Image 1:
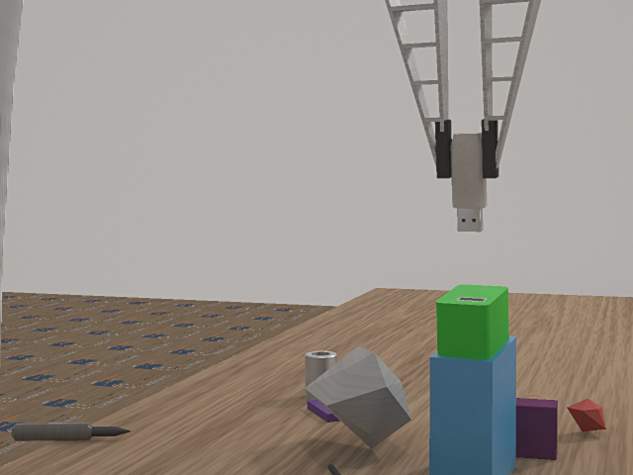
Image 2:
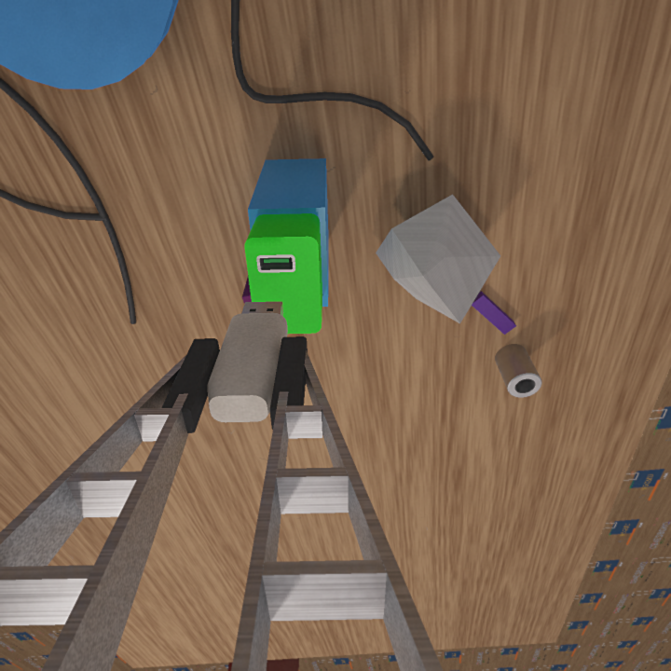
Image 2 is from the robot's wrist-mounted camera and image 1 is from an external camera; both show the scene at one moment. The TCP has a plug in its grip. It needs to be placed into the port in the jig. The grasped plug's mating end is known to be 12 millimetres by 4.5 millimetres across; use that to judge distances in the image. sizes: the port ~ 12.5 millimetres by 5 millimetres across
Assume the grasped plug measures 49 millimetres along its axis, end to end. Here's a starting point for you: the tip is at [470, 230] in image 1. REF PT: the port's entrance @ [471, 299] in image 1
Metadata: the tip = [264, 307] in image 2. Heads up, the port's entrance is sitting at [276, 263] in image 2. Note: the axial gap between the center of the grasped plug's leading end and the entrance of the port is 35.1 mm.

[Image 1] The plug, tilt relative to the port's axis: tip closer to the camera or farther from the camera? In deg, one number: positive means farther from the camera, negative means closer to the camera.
0
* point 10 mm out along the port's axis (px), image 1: [471, 280]
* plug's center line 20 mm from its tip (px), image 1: [469, 191]
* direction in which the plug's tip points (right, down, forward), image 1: [0.05, 0.98, 0.17]
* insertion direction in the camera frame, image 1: [0.05, 0.98, 0.17]
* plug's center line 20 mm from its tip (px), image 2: [255, 341]
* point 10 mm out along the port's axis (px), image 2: [273, 274]
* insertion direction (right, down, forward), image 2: [-0.01, -0.53, 0.85]
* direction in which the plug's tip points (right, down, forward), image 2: [-0.01, -0.53, 0.85]
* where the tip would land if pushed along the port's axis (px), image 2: [275, 263]
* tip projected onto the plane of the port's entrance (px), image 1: [472, 299]

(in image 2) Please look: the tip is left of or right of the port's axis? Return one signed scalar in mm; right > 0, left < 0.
0

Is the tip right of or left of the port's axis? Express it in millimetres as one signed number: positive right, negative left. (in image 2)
0
